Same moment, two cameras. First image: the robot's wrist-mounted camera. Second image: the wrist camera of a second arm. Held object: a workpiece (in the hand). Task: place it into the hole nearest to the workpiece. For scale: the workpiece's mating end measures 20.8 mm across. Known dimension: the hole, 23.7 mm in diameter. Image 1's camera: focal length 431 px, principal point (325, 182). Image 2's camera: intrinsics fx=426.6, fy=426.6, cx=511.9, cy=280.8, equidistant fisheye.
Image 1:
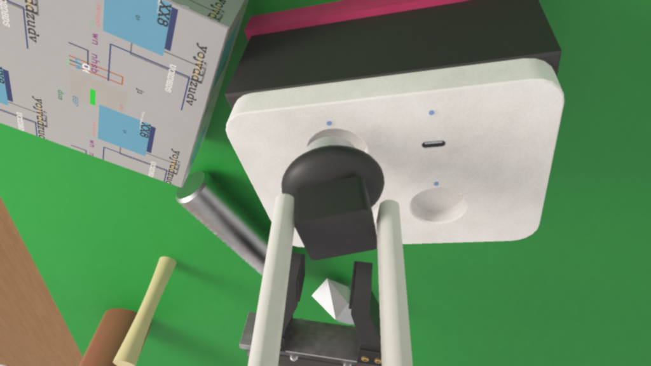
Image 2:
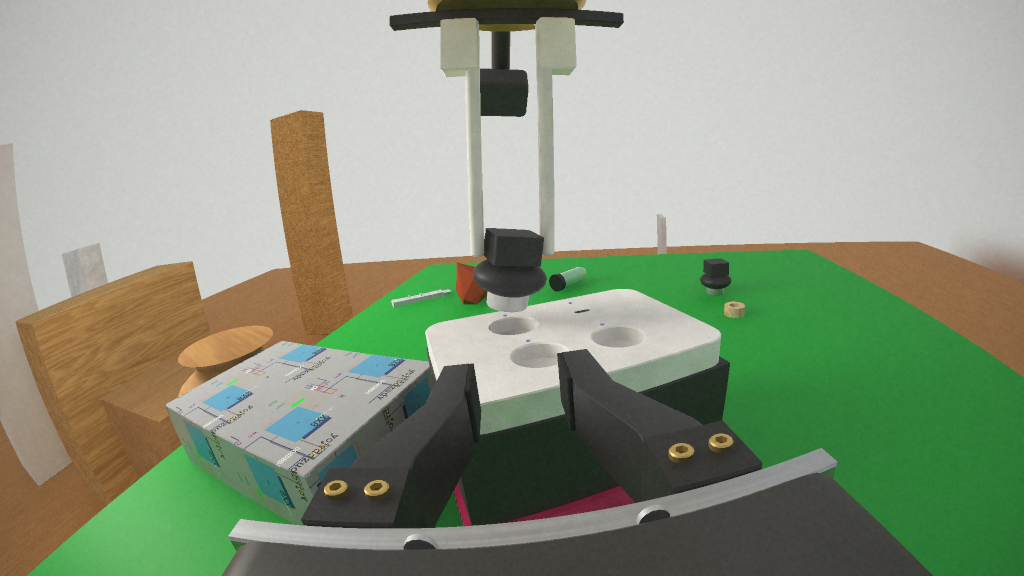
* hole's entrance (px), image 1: (337, 152)
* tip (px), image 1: (329, 155)
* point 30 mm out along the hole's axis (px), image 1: (328, 210)
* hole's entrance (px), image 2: (513, 325)
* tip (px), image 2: (506, 305)
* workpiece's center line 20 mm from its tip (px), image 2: (510, 266)
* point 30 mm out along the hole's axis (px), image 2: (507, 266)
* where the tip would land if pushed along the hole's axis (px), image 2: (508, 321)
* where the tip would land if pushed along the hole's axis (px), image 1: (332, 140)
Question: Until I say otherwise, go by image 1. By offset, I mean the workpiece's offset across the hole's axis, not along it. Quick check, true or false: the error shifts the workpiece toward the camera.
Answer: True
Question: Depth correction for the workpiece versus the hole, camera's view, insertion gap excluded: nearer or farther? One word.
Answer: farther
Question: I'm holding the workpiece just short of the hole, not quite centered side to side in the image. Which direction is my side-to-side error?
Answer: Leftward.
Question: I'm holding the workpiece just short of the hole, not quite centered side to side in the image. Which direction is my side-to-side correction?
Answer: Rightward.
